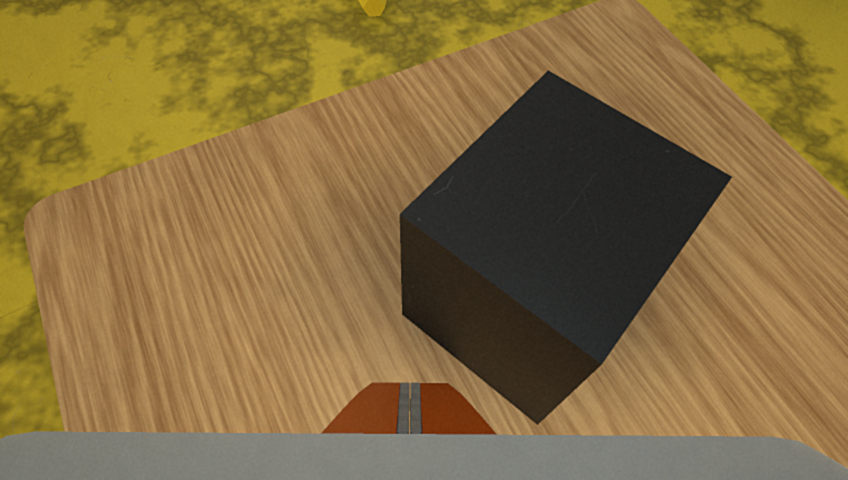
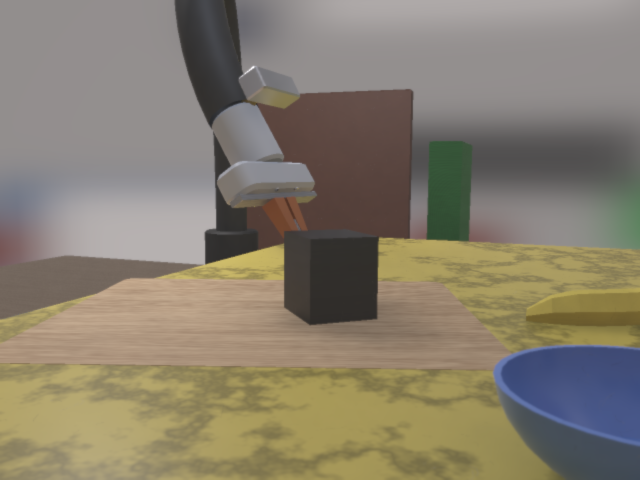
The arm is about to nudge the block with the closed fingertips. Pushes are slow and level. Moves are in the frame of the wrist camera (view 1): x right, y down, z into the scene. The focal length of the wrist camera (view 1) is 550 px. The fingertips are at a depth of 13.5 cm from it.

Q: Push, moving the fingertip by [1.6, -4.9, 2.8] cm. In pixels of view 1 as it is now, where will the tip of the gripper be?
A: [466, 209]

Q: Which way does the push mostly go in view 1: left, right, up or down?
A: up

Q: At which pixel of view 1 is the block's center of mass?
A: [542, 255]

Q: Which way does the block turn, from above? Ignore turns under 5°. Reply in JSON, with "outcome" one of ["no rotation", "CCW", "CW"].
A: {"outcome": "CW"}

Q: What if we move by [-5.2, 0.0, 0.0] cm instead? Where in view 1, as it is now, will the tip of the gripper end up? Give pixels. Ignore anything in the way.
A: [199, 404]

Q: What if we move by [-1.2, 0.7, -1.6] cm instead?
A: [352, 460]

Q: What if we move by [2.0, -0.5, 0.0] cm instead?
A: [490, 383]

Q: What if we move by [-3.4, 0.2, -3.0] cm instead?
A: [227, 462]
